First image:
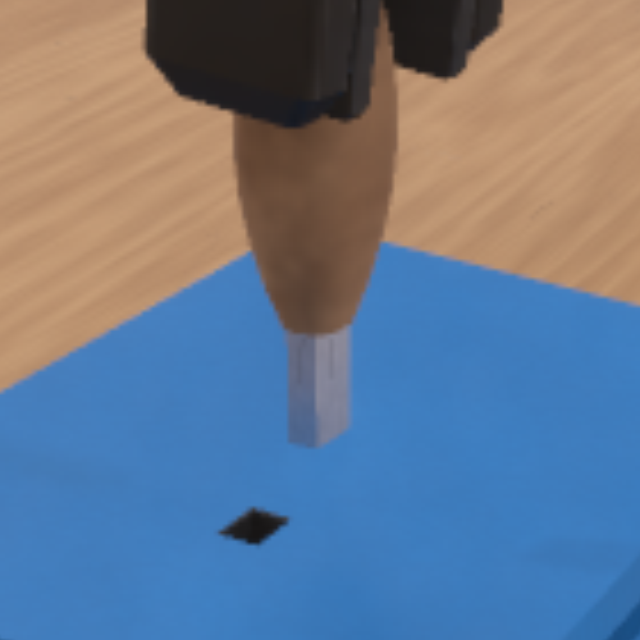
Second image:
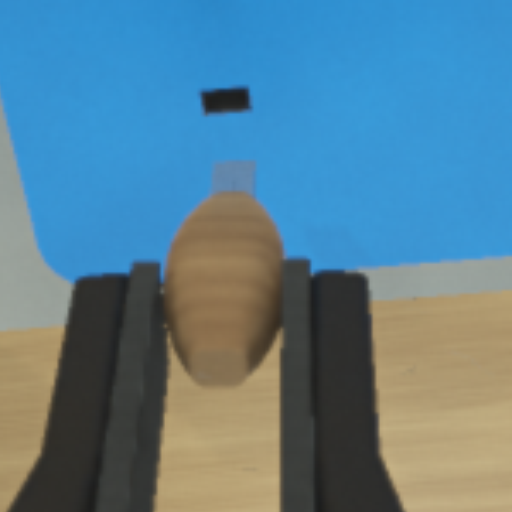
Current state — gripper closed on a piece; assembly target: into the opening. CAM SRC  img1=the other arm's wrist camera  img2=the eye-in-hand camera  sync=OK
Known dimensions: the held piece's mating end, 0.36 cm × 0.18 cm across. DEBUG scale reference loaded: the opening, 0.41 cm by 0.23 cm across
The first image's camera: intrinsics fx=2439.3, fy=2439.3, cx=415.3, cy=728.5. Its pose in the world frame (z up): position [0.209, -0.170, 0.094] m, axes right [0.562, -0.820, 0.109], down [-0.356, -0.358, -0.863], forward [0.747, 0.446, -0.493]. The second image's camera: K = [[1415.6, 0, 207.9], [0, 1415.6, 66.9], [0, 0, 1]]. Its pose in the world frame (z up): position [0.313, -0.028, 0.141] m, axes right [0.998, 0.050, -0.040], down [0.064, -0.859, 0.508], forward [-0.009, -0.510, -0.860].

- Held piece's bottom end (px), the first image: [318, 436]
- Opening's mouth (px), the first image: [254, 526]
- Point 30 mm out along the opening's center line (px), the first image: [299, 0]
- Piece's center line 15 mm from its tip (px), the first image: [316, 171]
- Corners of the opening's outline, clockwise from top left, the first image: [220, 533], [253, 508], [288, 519], [256, 544]
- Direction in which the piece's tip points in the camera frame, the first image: [-0.01, 0.89, 0.46]
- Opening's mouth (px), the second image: [225, 101]
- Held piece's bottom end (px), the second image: [235, 170]
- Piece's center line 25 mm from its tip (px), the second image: [220, 340]
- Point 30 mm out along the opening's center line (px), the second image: [213, 324]
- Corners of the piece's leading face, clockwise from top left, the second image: [213, 161], [255, 160], [256, 178], [214, 179]
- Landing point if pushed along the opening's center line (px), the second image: [236, 130]
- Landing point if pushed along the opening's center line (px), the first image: [309, 537]

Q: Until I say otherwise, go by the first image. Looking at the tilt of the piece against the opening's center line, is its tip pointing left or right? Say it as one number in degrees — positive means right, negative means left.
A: +6

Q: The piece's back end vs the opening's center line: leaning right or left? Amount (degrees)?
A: Left, 6°

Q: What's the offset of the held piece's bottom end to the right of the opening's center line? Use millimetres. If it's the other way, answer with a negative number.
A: +3.2

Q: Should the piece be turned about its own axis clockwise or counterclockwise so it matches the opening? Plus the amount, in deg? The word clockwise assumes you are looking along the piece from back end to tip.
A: Counterclockwise, 4°

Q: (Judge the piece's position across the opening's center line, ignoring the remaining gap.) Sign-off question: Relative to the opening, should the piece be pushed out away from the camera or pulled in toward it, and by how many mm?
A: Out away from the camera, 0.8 mm

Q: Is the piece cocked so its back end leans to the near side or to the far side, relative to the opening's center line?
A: Far side

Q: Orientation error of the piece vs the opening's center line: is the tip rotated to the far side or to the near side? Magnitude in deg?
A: Near side, 2°

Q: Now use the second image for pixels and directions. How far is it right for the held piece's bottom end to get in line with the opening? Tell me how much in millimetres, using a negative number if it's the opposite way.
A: -1.1

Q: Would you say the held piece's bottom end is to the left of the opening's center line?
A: No
